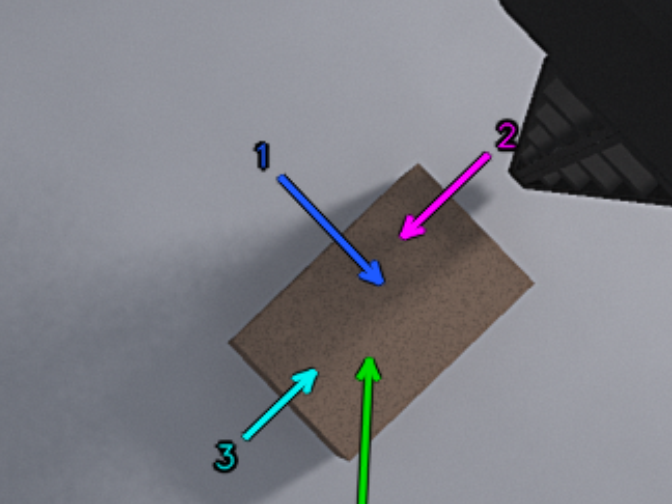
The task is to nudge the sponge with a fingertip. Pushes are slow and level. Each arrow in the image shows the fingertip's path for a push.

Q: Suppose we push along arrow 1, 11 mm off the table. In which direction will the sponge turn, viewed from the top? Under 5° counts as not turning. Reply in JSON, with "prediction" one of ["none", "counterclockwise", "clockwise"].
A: {"prediction": "clockwise"}
